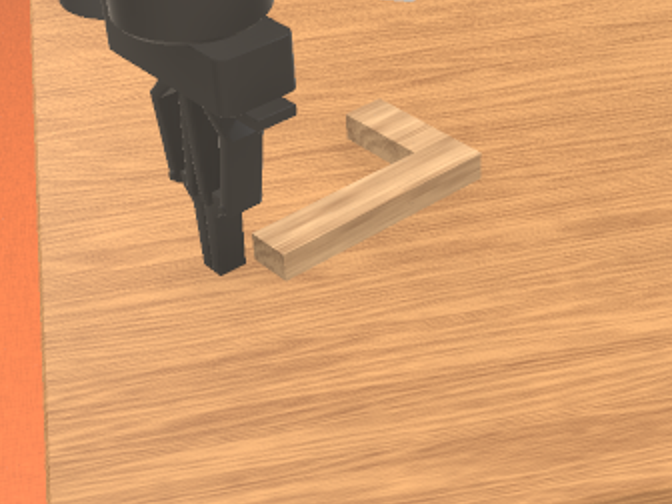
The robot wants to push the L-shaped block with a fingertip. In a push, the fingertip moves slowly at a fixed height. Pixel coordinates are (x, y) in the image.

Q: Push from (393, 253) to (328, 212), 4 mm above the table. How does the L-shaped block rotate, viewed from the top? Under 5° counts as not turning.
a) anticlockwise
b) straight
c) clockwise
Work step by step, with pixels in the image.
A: In the image, it goes mostly left.
The center of mass is at (379, 183). Projected to the push's height, it's at (380, 188).
The push's line passes below the center of mass.
Pushing left, below the center of mass, turns it clockwise.
Answer: c
